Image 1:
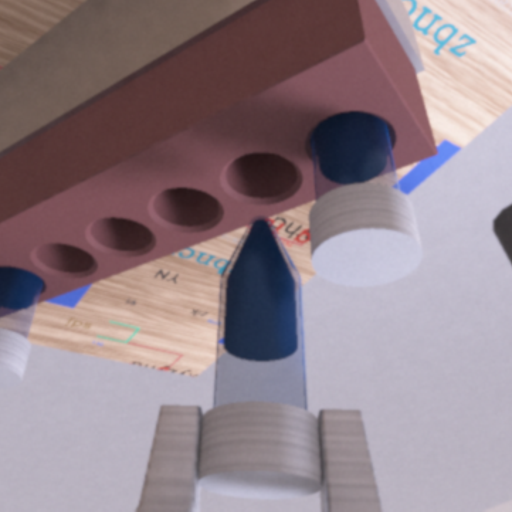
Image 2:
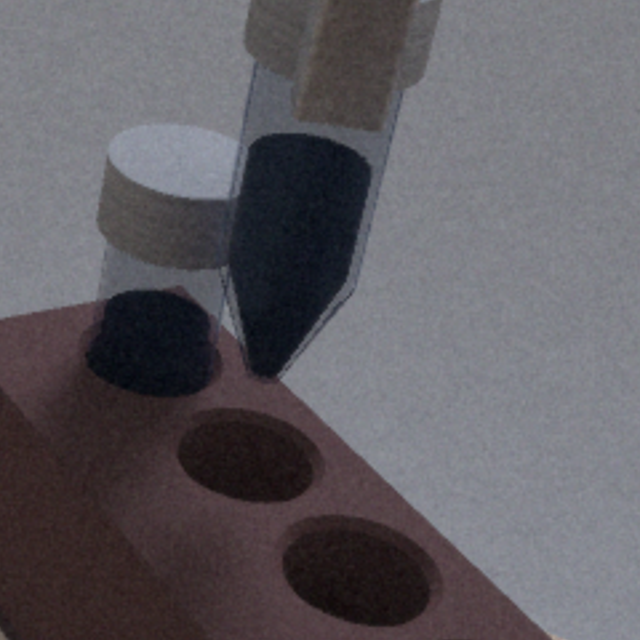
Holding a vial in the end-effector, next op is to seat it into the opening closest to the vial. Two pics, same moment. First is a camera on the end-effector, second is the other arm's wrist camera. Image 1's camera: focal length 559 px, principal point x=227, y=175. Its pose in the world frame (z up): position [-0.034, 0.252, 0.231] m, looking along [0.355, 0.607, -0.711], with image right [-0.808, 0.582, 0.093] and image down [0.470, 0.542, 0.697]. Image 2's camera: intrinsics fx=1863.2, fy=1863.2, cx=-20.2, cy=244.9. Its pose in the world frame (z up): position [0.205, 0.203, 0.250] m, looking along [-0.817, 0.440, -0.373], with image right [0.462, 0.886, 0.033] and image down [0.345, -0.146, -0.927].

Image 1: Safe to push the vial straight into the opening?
Yes. It's lined up and straight, so push it straight in.
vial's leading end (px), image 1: x=260, y=221
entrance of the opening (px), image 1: x=261, y=180
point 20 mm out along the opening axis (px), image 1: x=261, y=241
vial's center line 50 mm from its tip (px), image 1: x=260, y=423
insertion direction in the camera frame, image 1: [0.04, -0.76, 0.64]
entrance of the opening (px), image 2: x=246, y=453
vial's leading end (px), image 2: x=263, y=374
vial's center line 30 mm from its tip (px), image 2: x=304, y=187
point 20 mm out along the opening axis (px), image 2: x=272, y=338
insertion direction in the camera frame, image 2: [-0.11, 0.86, 0.50]
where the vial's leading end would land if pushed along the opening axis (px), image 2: x=245, y=454
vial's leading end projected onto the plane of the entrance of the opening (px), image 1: x=260, y=179
